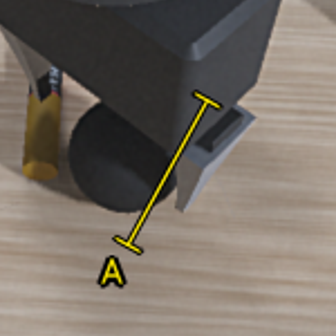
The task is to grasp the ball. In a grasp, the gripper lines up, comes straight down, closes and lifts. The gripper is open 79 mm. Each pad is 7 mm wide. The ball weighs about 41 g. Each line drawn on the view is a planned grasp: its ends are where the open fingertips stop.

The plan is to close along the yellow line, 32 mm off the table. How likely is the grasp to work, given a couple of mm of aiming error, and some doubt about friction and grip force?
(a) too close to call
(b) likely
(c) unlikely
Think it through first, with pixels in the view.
Open fingertips: (127, 245) and (207, 100)
Way in: clear.
The fingers overlap it by 11 mm from their tips.
They meet a corner or a slope.
That's too steep for friction to hold.
Answer: c
